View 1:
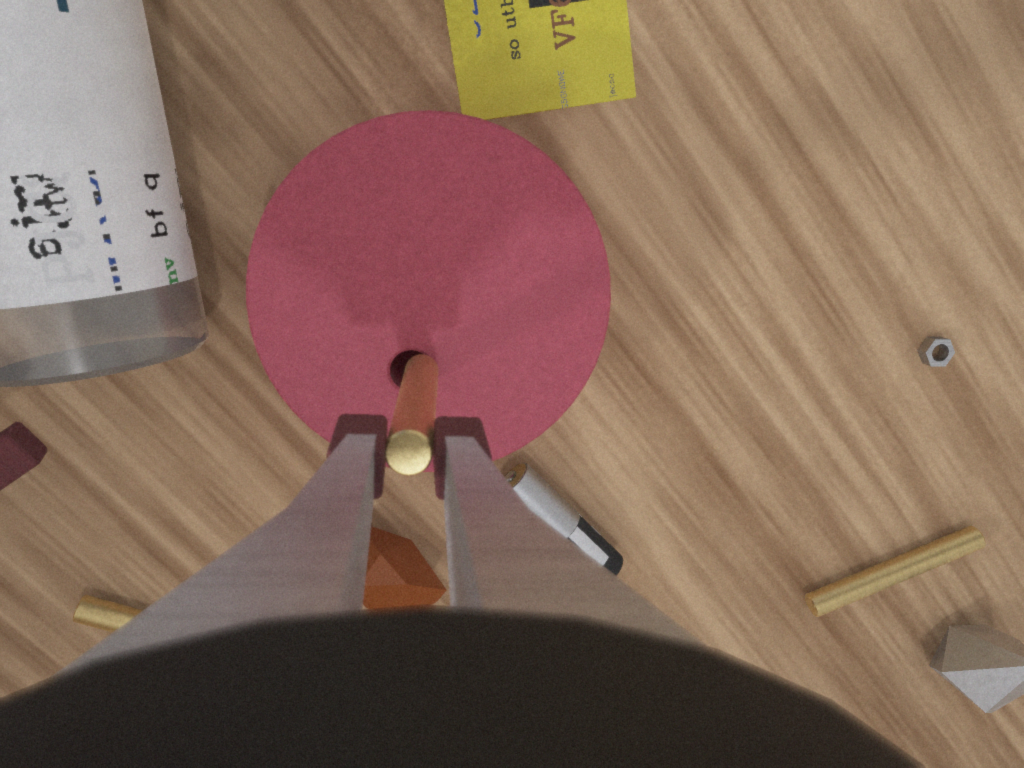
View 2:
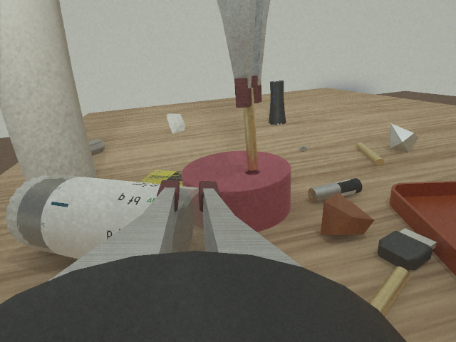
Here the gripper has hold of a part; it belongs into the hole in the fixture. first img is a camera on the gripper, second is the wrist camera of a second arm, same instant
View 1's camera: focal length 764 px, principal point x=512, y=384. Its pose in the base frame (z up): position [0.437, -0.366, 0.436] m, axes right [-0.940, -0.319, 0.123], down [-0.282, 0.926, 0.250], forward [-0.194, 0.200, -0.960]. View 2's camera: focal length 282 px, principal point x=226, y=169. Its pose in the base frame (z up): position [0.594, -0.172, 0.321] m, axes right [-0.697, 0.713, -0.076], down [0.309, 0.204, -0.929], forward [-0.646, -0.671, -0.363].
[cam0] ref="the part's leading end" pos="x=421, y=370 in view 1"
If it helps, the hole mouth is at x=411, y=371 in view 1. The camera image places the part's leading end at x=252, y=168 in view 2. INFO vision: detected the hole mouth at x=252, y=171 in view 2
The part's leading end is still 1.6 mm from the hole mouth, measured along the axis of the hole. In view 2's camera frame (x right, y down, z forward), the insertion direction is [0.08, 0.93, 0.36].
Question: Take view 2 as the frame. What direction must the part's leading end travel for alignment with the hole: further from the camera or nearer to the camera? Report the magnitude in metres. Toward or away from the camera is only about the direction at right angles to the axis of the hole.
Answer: 0.0030 m nearer
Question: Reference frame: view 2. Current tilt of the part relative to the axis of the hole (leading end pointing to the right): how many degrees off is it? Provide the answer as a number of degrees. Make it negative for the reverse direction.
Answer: +1
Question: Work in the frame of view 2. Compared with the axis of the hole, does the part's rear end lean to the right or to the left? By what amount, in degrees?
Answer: 1° left
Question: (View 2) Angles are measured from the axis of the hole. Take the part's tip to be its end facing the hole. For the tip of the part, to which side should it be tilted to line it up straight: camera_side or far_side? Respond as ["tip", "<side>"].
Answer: ["tip", "camera_side"]
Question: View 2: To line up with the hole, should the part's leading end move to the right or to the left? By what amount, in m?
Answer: 0.0006 m left
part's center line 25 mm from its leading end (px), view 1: x=418, y=393
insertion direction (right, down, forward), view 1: [-0.12, -0.25, 0.96]
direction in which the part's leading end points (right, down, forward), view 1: [-0.08, -0.24, 0.97]
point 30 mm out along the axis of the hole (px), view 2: x=250, y=138
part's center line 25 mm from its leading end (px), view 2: x=251, y=141
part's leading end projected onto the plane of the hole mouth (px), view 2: x=253, y=170
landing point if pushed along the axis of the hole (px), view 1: x=421, y=368
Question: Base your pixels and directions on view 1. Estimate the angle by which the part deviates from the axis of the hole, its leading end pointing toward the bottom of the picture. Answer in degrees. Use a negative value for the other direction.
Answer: 0
